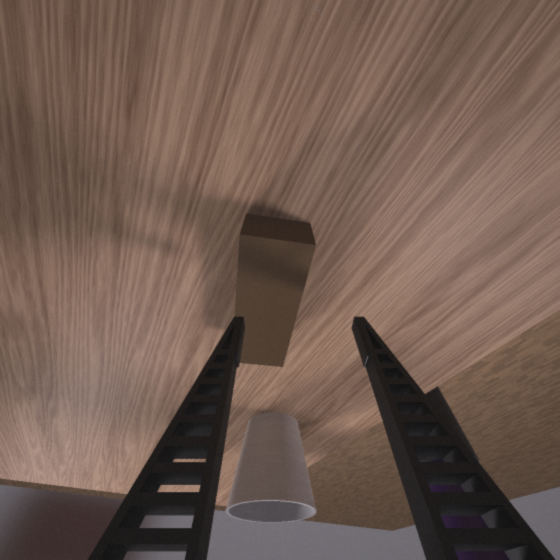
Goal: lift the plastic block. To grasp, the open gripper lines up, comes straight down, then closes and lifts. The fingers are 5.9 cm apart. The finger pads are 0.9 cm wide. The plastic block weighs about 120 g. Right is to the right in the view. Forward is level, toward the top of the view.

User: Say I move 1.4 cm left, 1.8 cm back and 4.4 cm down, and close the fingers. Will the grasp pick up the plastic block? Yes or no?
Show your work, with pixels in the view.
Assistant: Open fingertips: (234, 296) and (314, 296)
Their height above the table: 0.7 cm
Way in: clear.
The fingers overlap it by 2.3 cm from their tips.
Width at the pads: 4.1 cm
Once gripped, the pads press on it about 5° from head-on.
Weight: about 120 g
Center of mass: (266, 299), 0.4 cm horizontally from the middle of where it's gripped
The pads can hold that.
Answer: Yes
